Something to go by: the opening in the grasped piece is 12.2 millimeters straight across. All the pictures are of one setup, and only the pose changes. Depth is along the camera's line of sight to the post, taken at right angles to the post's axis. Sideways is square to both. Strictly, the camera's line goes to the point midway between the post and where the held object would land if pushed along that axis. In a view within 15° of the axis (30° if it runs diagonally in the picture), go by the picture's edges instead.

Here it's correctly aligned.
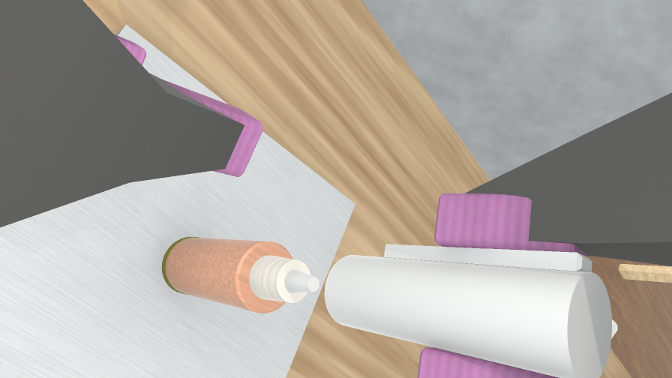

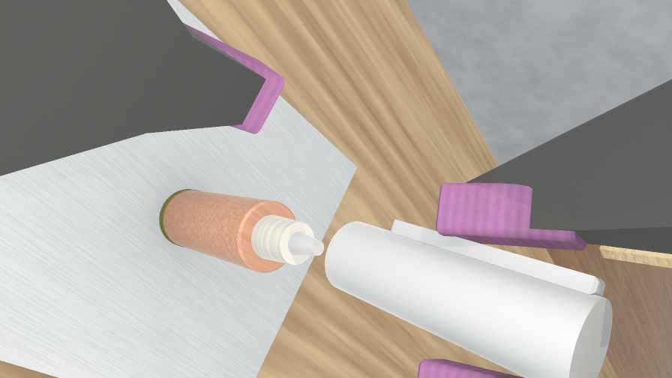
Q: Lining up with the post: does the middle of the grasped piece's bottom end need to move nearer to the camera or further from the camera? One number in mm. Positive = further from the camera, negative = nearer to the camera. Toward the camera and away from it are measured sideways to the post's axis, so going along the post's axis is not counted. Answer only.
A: -0.1
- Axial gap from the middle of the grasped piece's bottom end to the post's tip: 9.8 mm

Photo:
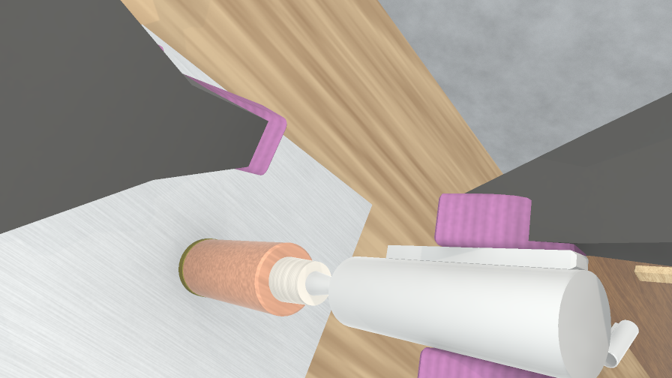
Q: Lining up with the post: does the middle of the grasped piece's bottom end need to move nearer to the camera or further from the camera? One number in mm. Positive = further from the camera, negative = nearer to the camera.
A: 0.2
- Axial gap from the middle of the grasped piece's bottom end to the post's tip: 6.6 mm

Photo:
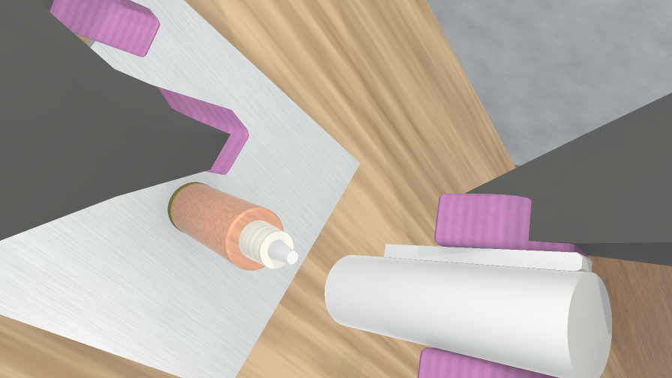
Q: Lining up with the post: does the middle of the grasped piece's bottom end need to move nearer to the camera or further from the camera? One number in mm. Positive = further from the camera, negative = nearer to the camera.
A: 1.8
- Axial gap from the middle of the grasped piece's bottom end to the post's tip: 24.7 mm

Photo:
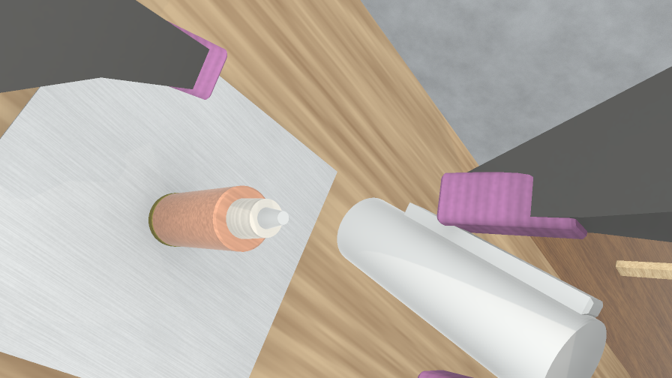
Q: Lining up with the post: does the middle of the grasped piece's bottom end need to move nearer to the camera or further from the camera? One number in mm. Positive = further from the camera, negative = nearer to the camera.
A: -3.0
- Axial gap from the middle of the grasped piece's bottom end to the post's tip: 24.8 mm

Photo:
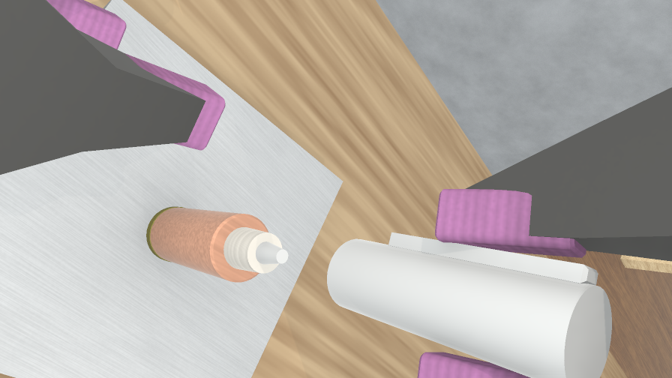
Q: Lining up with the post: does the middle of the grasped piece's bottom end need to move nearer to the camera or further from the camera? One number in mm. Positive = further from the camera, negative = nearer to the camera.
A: -4.1
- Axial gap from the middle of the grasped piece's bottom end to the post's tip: 20.0 mm

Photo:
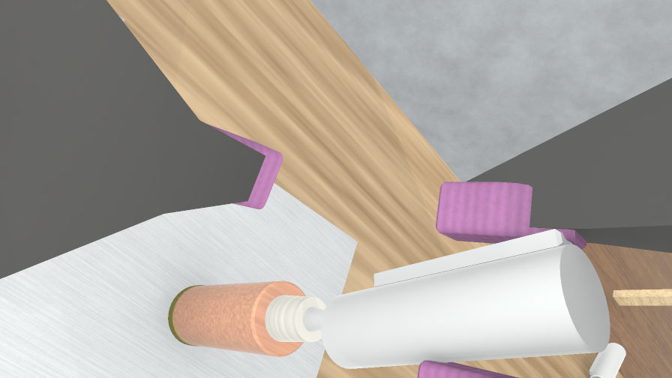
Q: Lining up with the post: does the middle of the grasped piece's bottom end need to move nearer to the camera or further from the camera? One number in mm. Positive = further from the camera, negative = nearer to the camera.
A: 3.3
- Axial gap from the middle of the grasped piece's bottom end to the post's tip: 7.7 mm

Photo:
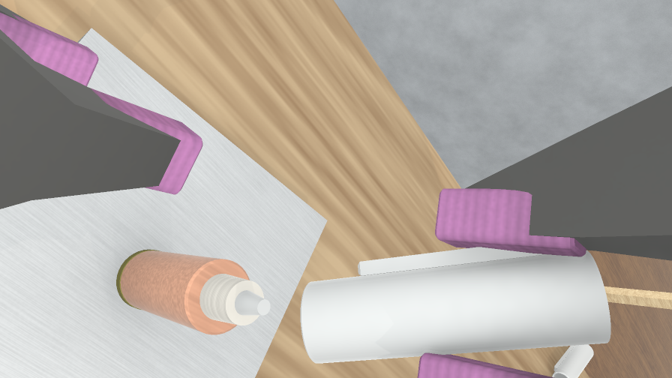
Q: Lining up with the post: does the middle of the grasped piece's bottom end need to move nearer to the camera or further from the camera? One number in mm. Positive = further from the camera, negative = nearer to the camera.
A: 2.1
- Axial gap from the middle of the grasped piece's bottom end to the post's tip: 18.9 mm
